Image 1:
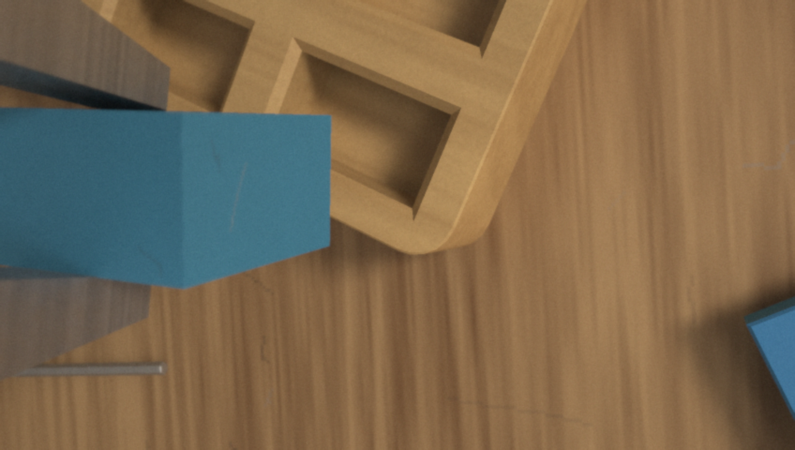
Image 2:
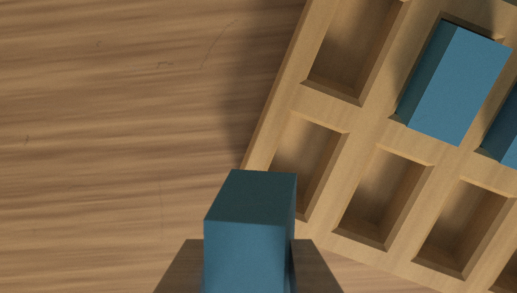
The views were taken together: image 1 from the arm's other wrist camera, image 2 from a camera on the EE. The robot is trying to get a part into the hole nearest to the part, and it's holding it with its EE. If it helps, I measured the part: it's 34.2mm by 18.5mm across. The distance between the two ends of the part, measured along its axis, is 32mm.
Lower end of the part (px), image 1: (229, 174)
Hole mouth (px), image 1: (351, 126)
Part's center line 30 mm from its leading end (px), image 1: (75, 190)
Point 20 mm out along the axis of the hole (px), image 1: (304, 116)
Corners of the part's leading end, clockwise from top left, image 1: (137, 110), (331, 115), (329, 245), (139, 227)
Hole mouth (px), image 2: (298, 168)
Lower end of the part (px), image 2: (263, 225)
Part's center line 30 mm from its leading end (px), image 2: (245, 283)
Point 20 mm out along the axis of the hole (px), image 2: (299, 191)
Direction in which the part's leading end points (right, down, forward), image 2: [0.15, -0.31, 0.94]
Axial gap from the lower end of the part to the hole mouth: 43.4 mm
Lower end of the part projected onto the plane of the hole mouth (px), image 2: (268, 168)
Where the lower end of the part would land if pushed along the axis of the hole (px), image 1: (350, 181)
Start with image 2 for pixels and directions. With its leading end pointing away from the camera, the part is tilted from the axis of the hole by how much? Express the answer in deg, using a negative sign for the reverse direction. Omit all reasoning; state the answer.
2
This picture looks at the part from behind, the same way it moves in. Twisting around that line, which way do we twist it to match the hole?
Clockwise.
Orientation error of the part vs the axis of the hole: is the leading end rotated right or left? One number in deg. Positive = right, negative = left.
5
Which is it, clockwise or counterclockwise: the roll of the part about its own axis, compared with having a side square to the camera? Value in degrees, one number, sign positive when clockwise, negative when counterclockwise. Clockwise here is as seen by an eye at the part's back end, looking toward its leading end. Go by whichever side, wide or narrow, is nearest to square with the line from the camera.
-14
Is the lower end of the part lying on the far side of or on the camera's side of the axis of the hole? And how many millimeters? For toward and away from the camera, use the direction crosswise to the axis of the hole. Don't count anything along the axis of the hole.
Far side, 0.5 mm
